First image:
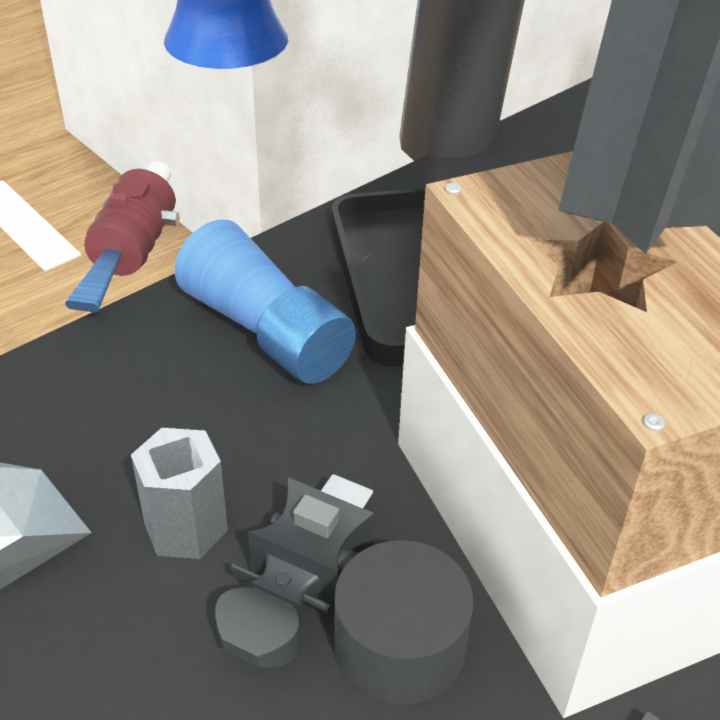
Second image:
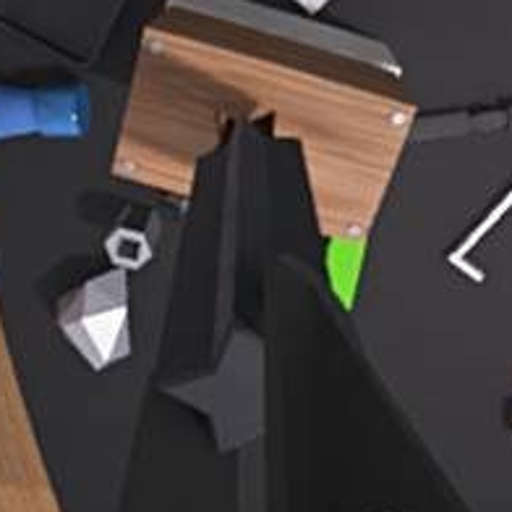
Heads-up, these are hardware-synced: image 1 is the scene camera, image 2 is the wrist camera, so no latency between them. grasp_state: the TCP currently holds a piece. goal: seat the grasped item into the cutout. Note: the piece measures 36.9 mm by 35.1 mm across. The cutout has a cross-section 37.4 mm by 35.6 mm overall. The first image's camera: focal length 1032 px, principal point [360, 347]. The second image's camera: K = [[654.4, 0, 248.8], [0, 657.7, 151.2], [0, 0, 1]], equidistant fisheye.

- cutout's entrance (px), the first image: [601, 264]
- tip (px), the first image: [632, 206]
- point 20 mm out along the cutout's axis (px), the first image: [616, 197]
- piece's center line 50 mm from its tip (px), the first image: [696, 7]
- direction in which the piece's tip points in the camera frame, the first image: [-0.07, 0.71, 0.70]
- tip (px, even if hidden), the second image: [251, 161]
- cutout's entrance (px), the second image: [246, 149]
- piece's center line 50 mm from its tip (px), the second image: [252, 228]
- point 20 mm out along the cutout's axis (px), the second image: [242, 170]
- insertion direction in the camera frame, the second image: [0.06, -0.37, 0.93]
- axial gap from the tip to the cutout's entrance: 1.82 cm
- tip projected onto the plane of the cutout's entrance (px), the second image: [254, 143]
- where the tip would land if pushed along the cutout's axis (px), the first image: [618, 266]
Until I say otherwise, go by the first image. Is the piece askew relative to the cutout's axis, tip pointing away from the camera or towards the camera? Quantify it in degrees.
away, 1°
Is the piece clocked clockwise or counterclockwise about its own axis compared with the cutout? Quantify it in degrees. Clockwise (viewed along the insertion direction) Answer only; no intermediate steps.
clockwise, 26°
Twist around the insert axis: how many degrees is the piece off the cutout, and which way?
26°, clockwise
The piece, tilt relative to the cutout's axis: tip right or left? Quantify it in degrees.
left, 3°
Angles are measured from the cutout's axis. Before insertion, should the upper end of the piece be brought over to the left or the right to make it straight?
left
